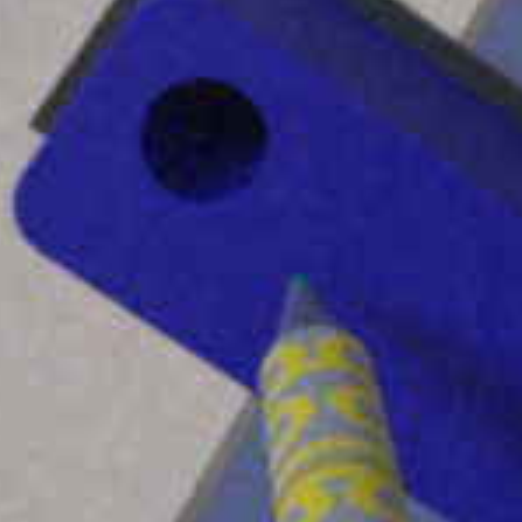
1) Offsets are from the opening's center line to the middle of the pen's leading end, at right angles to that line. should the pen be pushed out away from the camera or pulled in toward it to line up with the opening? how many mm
pulled in toward the camera, 8.7 mm
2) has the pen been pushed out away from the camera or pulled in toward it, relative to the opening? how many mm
pushed out away from the camera, 8.7 mm
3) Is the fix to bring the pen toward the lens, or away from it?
Toward the lens, 8.7 mm.
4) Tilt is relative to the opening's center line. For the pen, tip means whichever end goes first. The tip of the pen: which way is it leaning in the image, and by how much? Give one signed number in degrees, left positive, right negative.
8°
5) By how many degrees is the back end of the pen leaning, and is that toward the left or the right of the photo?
8°, toward the right.
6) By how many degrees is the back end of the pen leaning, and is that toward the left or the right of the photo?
8°, toward the right.
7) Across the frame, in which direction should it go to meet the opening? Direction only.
left
